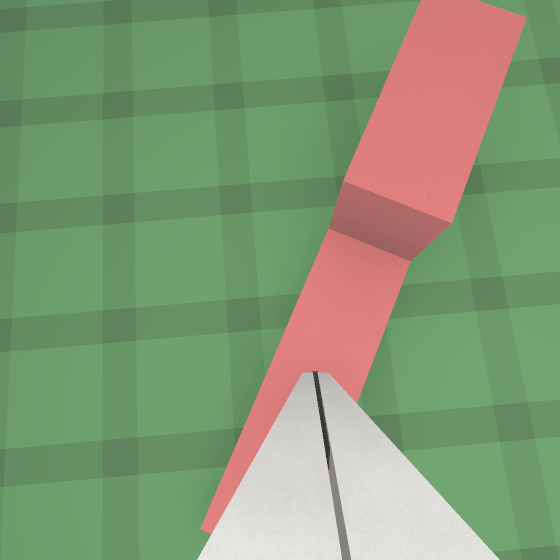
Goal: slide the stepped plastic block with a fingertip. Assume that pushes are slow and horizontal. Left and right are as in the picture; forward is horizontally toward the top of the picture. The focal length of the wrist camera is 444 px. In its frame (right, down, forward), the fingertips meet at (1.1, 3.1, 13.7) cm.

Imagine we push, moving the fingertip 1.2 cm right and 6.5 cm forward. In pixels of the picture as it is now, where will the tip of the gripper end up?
(346, 183)

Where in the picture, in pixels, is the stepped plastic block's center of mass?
(390, 197)

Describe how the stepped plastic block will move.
It slides, and turns clockwise by about 5° (seen from above).
